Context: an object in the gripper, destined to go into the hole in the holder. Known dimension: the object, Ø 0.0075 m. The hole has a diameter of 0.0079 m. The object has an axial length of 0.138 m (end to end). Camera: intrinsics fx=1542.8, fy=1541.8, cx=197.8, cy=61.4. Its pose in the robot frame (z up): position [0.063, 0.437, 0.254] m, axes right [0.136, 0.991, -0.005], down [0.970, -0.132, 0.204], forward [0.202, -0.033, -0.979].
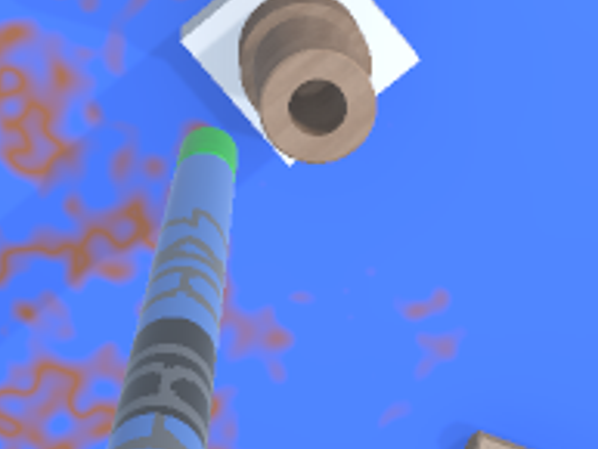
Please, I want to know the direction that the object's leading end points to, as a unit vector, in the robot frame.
[0.01, 0.05, -1.00]
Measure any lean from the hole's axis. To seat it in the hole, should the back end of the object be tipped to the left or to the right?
right
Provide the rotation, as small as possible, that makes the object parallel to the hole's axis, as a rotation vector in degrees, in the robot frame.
[-3, 0, 0]
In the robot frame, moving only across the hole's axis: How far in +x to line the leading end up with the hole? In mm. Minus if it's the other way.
-2
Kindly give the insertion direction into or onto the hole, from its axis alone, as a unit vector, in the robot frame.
[0.00, 0.00, -1.00]
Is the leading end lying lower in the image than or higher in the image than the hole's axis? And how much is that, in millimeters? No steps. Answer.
Lower, 4 mm
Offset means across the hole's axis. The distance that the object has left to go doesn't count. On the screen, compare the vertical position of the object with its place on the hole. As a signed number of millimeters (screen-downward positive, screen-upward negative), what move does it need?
-4 mm
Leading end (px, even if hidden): (209, 152)
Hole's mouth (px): (317, 107)
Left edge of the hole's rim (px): (288, 107)
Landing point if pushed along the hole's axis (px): (208, 137)
